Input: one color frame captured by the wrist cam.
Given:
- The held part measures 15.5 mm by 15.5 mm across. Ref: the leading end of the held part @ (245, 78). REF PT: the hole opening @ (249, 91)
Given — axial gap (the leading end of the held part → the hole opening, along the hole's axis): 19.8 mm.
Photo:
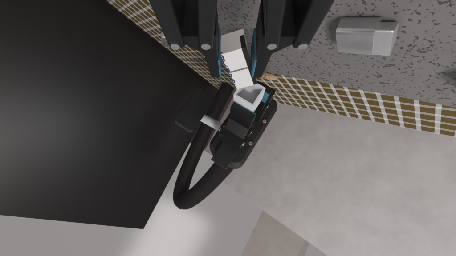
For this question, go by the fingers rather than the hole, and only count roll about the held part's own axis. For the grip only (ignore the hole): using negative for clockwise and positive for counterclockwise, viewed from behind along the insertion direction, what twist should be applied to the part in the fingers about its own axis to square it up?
-5°
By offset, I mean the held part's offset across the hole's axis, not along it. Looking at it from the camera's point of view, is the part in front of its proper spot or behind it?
behind
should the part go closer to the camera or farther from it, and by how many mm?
closer to the camera, 2.3 mm
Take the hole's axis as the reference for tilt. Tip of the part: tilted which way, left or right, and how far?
16° to the right
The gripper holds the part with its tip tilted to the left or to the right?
The tip is tilted to the right.
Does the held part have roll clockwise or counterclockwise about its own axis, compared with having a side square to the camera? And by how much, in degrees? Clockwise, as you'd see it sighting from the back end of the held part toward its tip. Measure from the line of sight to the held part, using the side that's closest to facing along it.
10° clockwise
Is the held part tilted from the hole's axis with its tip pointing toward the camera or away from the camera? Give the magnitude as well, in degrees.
9° toward
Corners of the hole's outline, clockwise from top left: (246, 79), (262, 88), (252, 104), (236, 94)
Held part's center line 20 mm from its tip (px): (239, 60)
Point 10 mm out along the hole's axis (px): (250, 86)
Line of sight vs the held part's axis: 38°
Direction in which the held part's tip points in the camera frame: [0.29, 0.38, 0.88]
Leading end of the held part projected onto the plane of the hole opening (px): (244, 88)
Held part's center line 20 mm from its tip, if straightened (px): (247, 65)
